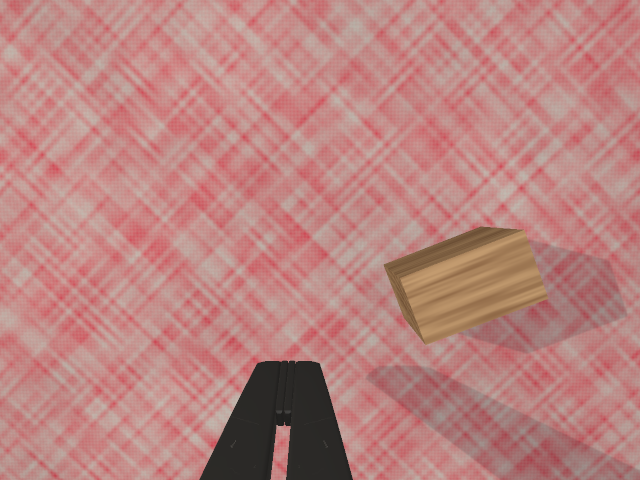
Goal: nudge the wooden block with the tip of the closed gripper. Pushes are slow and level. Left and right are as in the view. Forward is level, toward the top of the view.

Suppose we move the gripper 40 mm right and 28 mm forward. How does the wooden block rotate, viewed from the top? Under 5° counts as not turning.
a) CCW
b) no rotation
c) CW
c

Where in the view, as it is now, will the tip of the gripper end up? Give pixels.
[422, 277]

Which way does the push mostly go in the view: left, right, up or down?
right

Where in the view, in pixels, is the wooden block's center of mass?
[456, 279]
